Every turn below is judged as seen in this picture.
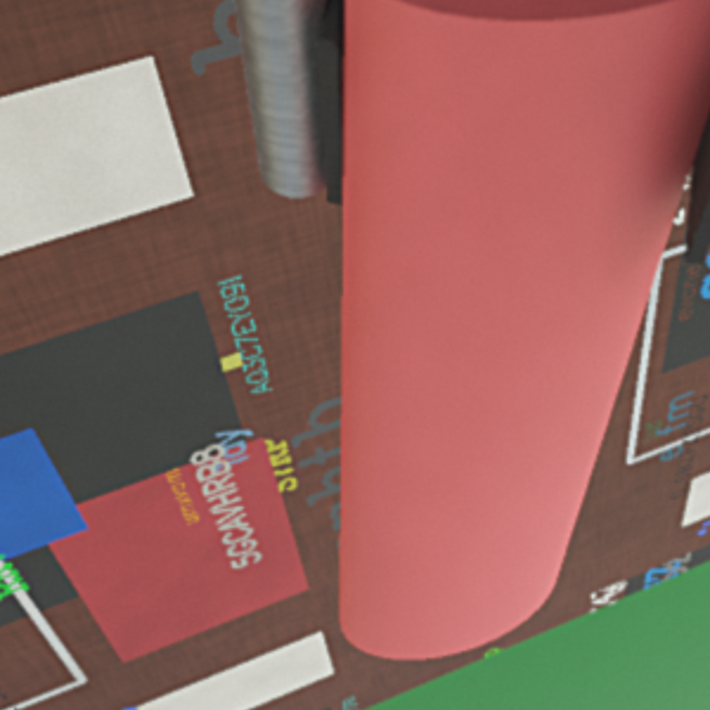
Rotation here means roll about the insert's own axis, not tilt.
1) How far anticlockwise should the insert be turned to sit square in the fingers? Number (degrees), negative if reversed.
-31.5
